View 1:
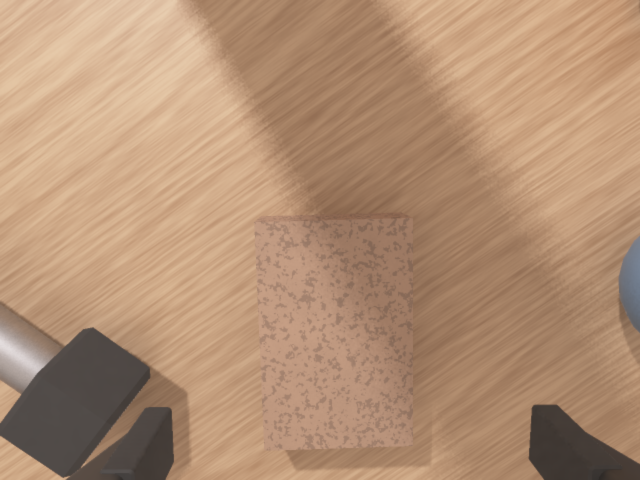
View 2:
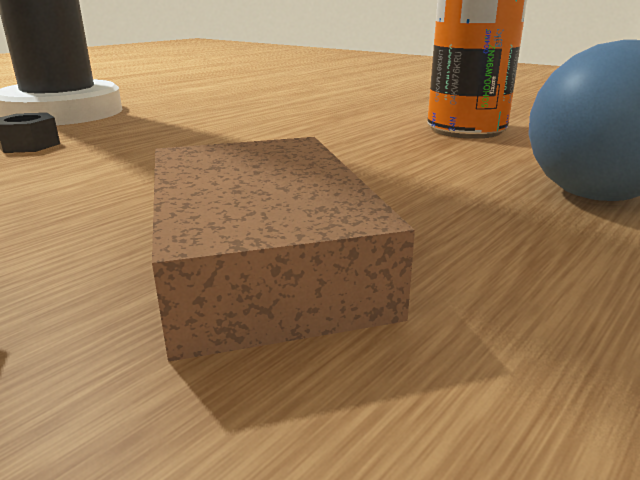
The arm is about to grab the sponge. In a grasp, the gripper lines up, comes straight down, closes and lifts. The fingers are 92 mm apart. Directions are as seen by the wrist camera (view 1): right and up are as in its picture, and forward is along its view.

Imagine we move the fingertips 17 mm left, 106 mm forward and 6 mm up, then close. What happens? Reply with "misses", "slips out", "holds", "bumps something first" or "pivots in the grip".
bumps something first

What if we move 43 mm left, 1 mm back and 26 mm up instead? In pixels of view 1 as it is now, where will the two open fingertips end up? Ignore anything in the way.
(5, 335) and (364, 334)

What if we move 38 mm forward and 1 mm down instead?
(207, 395) and (481, 393)

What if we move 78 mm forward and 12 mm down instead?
(229, 389) and (450, 388)

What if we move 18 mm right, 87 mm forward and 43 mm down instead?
(273, 455) and (485, 453)

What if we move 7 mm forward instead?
(181, 425) and (518, 422)

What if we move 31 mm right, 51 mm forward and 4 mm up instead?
(300, 368) and (555, 366)

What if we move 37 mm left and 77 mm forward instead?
(139, 361) and (362, 360)

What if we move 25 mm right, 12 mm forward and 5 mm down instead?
(274, 436) and (599, 433)
